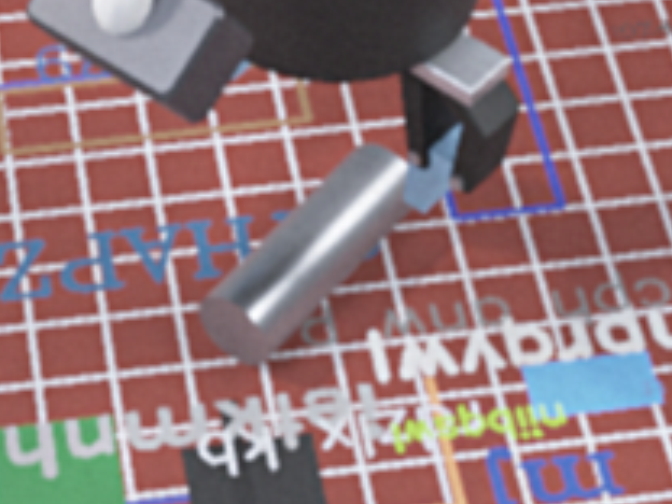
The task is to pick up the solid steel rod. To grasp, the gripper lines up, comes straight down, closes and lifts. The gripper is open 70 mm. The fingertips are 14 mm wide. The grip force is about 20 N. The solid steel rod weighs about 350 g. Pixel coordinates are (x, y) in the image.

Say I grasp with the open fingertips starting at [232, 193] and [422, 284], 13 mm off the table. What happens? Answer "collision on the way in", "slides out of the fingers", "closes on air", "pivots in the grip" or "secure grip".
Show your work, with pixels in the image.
Way in: clear.
The fingers overlap it by 14 mm from their tips.
Width at the pads: 27 mm
Once gripped, the pads press on it head-on.
Weight: about 350 g
Center of mass: [310, 252], 8 mm horizontally from the middle of where it's gripped
The pads can hold that.
Answer: secure grip
